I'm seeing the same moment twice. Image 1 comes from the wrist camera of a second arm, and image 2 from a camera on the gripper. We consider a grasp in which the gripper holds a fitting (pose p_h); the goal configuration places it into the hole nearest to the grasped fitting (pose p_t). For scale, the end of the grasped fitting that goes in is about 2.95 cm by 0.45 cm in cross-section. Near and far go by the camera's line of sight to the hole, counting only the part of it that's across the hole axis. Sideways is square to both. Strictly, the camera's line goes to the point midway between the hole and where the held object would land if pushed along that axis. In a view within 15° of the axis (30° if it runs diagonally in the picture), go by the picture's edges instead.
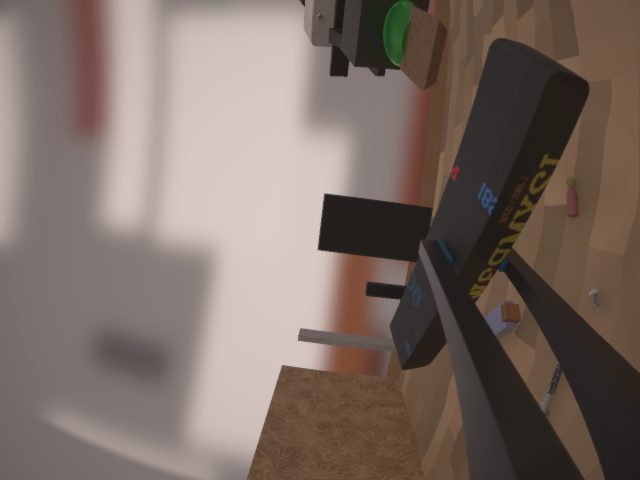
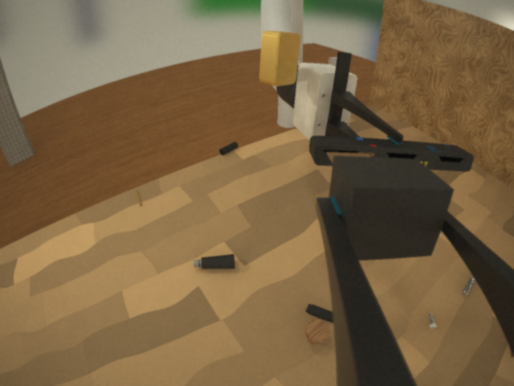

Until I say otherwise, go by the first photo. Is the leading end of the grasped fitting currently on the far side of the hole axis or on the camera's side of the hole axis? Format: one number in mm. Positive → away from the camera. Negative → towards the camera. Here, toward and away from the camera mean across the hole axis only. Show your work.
The first photo: leading end at (436, 56), hole at (490, 100)
The second photo: leading end at (346, 155), hole at (341, 153)
Let g be the gap along the axis, d the offset away from the first photo's camera, and s the offset downward in the first photo
s ≈ -0.6 mm
In the first photo it looks 24.6 mm out along the axis: 0.66 g - 0.75 d = 24.6
In the second photo it looks 3.6 mm out along the axis: 0.4 g + 0.88 d + 0.26 s = 3.6
Solving: g = 27.8 mm, d = -8.4 mm
Answer: -8.4

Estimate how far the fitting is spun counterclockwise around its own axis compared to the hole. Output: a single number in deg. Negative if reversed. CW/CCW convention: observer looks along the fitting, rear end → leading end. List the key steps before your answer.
Across its leading end, its midline runs from (429, 89) to (443, 22)
Matched to the hole, that would run from (429, 89) to (443, 22)
So it's rolled about 0°
Answer: 0
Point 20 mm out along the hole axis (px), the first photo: (461, 77)
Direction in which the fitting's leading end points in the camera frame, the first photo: [0.14, 0.72, -0.68]
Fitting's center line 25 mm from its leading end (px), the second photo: (358, 170)
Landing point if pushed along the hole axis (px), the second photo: (337, 143)
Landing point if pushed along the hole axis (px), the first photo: (474, 85)

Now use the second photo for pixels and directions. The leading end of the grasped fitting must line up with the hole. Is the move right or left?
Right

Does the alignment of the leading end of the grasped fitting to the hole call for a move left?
No

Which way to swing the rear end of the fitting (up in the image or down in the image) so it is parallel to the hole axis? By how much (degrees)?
0°
